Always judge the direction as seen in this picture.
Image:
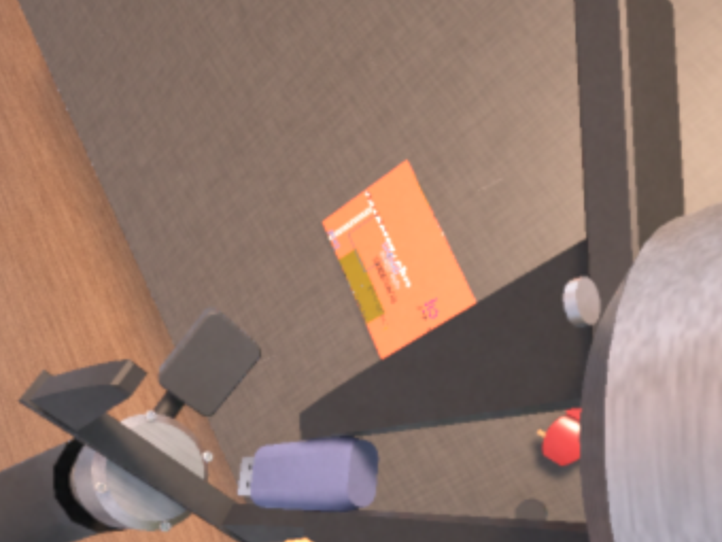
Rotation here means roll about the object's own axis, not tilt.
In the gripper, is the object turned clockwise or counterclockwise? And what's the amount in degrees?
clockwise, 10 deg

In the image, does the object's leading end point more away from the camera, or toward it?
away
